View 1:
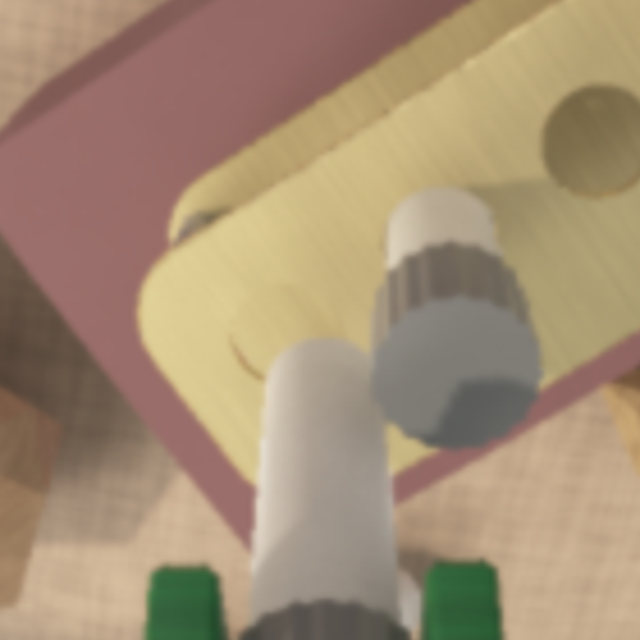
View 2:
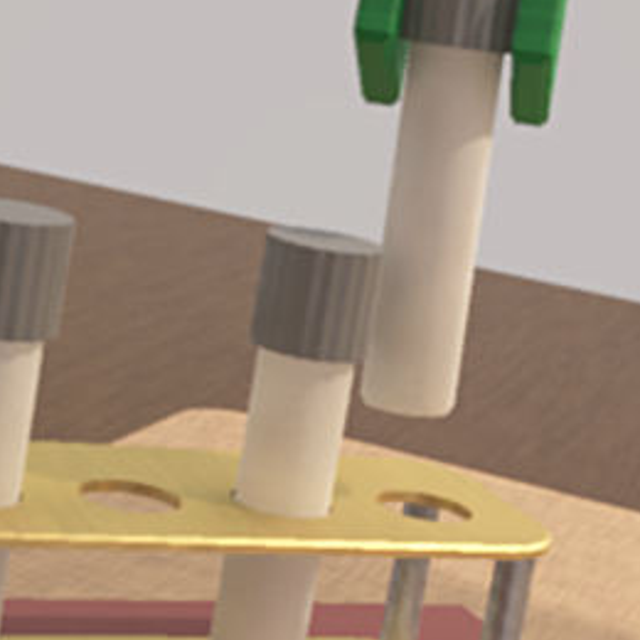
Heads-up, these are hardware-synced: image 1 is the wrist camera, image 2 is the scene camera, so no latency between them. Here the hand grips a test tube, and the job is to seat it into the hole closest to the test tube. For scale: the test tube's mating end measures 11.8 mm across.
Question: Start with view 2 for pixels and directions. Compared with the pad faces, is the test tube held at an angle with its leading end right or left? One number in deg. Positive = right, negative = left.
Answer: 0
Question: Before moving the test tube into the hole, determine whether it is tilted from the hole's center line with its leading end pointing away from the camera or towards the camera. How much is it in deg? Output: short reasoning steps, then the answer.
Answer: If it were straight, the test tube would be seen about 77° from end-on
It's seen about 80° from end-on
Its rear end leans 80 - 77 = 3° away from the camera, so its leading end points towards the camera
So: 3 deg towards
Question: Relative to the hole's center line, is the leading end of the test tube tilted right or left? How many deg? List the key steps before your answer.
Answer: Leading end at [405, 406]
30 mm back along its center line: [439, 171]
If it were straight, that would be at [447, 174]
The difference has a component of 8.7 px left
At about 8.05 px/mm, that's 8.7 / 8.05 = 1.1 mm
Its rear end leans asin(1.1 / 30) = 2° that way, so its leading end points right
So: 2 deg right
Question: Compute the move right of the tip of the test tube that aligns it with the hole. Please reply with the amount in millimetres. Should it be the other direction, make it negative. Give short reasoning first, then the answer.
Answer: Leading end at [405, 406], hole at [423, 506]
Gap along the axis ≈ 12.2 mm
Pushed straight in, it lands at [389, 499]
Its miss has a component of 35.5 px left
Scale that way ≈ 7.91 px/mm
Offset = 35.5 / 7.91 = 4.5 mm
So: 4.5
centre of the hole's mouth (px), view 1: [287, 336]
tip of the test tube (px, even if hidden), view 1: [324, 384]
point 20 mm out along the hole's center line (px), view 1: [274, 419]
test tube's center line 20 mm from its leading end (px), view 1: [324, 490]
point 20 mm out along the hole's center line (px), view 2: [451, 353]
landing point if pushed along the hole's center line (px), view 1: [328, 335]
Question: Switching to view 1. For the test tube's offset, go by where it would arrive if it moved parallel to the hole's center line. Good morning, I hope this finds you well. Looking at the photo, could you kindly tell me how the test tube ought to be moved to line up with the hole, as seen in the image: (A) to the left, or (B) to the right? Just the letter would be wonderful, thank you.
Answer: A
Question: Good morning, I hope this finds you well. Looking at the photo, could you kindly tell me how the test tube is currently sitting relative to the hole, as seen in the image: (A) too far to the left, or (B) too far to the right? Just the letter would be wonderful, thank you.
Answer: B
